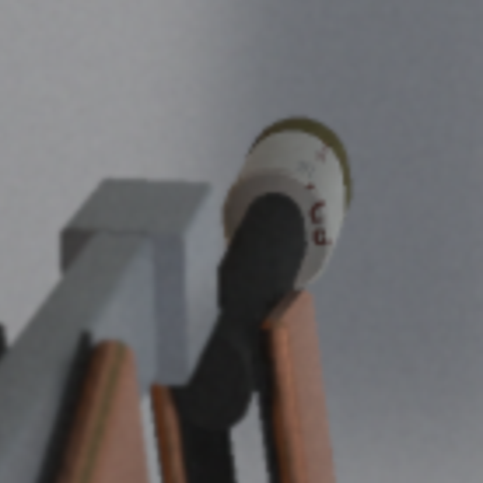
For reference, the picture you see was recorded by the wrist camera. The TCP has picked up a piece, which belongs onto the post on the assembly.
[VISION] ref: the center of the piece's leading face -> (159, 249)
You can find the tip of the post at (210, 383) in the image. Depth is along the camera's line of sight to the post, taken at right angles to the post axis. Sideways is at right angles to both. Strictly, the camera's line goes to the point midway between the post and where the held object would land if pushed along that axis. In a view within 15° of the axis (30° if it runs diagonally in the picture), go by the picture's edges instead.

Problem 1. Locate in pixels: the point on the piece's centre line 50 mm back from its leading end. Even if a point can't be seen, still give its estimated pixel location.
(37, 446)

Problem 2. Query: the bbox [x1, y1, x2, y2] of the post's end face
[171, 334, 249, 430]

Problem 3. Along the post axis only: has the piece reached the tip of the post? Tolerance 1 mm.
yes

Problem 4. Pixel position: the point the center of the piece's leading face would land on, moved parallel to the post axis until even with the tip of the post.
(159, 249)

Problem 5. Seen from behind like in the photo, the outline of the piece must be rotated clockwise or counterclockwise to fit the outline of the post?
counterclockwise

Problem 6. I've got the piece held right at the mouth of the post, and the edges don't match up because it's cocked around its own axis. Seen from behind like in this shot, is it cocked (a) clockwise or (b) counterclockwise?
a

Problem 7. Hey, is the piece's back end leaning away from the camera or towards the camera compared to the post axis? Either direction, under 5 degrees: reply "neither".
neither

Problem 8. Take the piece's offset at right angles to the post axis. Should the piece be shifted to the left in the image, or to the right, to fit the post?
It should be shifted to the right.

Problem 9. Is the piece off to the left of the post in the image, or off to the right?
It's off to the left.

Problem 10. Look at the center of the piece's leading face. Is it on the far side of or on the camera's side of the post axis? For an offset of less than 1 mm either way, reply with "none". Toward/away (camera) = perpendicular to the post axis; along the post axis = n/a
camera's side

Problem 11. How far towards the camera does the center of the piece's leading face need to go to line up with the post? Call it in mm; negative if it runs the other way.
-10.5

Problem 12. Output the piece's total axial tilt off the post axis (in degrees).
0 degrees
